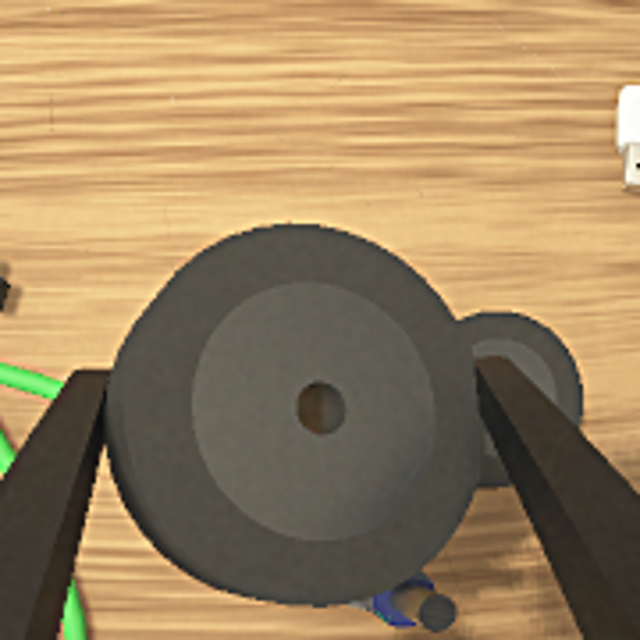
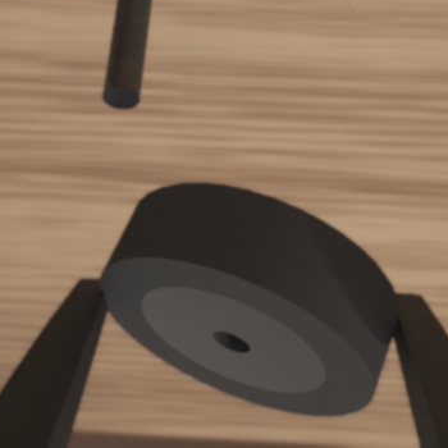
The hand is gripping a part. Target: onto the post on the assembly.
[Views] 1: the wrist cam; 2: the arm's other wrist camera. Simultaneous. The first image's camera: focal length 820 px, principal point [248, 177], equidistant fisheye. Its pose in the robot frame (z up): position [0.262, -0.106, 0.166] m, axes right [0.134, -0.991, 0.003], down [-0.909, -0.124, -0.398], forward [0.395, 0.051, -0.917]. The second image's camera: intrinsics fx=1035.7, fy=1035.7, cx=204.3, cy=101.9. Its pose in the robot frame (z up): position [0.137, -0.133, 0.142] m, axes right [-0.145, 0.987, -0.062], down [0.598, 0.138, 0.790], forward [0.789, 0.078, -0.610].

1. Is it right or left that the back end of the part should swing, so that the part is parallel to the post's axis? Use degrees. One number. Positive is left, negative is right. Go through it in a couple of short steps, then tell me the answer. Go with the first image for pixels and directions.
Leading end at [277, 425]
10 mm back along its center line: [309, 413]
If it were straight, that would be at [280, 416]
The difference has a component of 29.6 px right
At about 9.21 px/mm, that's 29.6 / 9.21 = 3.2 mm
Its back end leans asin(3.2 / 10) = 19° that way, so its leading end points left
Final answer: 19
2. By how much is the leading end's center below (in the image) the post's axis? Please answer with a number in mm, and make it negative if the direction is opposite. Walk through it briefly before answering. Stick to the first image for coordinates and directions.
Leading end at [277, 425], post at [437, 613]
Gap along the axis ≈ 10.7 mm
Pushed straight on, it lands at [274, 434]
Its miss has a component of 186.3 px up in the image
Scale that way ≈ 7.42 px/mm
Offset = 186.3 / 7.42 = 25.1 mm
Final answer: -25.1
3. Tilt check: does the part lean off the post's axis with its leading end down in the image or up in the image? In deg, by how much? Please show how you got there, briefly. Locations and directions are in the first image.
Leading end at [277, 425]
10 mm back along its center line: [309, 413]
If it were straight, that would be at [280, 416]
The difference has a component of 3.2 px up in the image
At about 9.03 px/mm, that's 3.2 / 9.03 = 0.4 mm
Its back end leans asin(0.4 / 10) = 2° that way, so its leading end points down in the image
Final answer: 2° down
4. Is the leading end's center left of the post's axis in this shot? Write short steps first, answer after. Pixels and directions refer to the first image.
Leading end at [277, 425], post at [437, 613]
Gap along the axis ≈ 10.7 mm
Pushed straight on, it lands at [274, 434]
Its miss has a component of 161.5 px left
Scale that way ≈ 7.57 px/mm
Offset = 161.5 / 7.57 = 21.3 mm
Final answer: Yes
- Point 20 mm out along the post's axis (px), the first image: [478, 632]
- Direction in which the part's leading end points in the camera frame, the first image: [-0.32, 0.41, 0.85]
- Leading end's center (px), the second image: [263, 265]
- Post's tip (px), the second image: [121, 98]
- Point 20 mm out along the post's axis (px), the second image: [103, 223]
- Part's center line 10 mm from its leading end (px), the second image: [239, 323]
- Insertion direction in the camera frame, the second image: [0.06, -0.79, 0.61]
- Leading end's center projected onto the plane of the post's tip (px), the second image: [265, 204]
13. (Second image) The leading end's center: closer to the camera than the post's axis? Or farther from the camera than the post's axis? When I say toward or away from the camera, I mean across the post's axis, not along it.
Farther
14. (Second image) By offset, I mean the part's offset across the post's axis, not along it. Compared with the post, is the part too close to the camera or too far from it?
Too far
